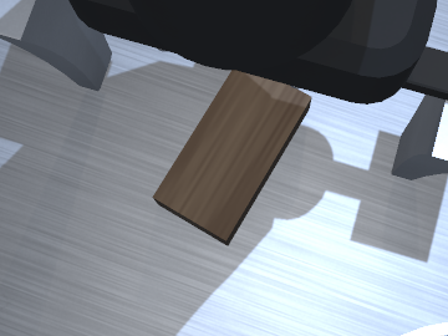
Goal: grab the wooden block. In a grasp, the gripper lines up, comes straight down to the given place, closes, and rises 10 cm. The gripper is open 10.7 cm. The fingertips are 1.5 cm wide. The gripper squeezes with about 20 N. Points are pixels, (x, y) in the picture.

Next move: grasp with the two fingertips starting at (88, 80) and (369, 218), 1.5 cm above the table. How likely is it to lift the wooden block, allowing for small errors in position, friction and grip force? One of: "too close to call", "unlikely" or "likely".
too close to call
